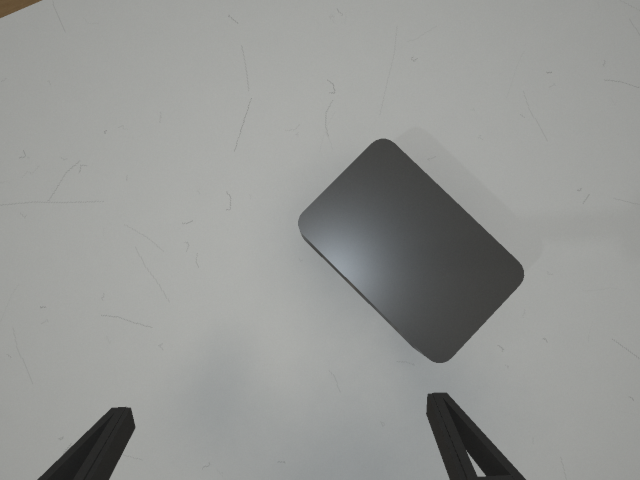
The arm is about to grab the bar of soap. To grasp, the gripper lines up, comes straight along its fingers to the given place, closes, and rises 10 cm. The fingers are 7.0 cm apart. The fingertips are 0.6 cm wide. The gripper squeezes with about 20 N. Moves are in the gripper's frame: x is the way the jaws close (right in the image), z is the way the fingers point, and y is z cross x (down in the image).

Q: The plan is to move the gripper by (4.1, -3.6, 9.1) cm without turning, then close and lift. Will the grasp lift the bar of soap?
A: No

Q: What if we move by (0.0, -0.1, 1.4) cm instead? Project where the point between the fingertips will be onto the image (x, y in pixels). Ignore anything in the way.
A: (283, 368)

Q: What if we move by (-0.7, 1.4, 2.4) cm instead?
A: (266, 390)
